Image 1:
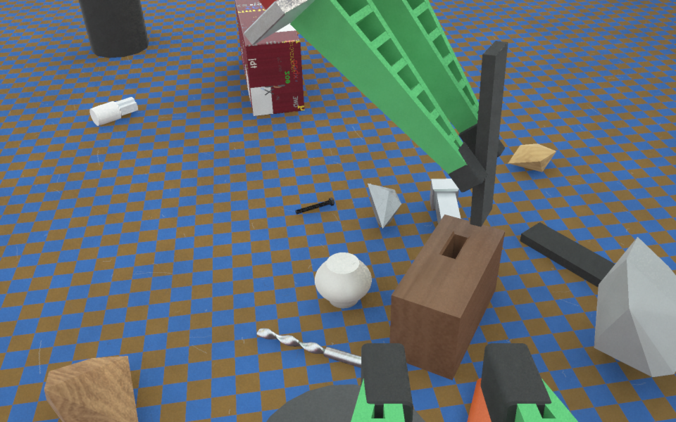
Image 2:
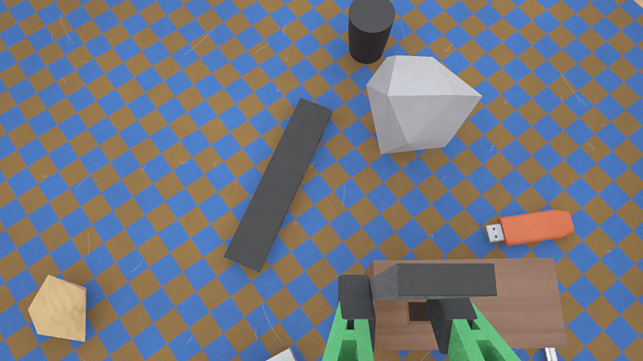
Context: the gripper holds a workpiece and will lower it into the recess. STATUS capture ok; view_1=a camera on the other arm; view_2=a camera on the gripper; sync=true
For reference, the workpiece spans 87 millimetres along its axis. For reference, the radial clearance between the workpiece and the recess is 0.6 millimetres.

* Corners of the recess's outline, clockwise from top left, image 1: (454, 232), (468, 236), (455, 257), (441, 253)
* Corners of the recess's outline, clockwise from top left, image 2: (408, 301), (459, 301), (461, 320), (409, 321)
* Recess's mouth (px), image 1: (455, 244)
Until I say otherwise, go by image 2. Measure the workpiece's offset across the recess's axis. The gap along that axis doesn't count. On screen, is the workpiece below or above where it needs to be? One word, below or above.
above
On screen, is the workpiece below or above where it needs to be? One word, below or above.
above
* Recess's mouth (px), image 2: (434, 311)
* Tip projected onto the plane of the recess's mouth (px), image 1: (479, 228)
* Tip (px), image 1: (481, 216)
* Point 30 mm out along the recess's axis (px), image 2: (457, 307)
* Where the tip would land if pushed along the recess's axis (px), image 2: (384, 293)
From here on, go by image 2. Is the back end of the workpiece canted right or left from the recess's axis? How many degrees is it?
0.8° left
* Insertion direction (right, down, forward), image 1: [0.02, 0.81, 0.59]
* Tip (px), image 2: (387, 291)
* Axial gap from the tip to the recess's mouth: 0.0072 m
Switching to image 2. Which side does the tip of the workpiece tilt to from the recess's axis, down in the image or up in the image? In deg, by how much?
2.5° up
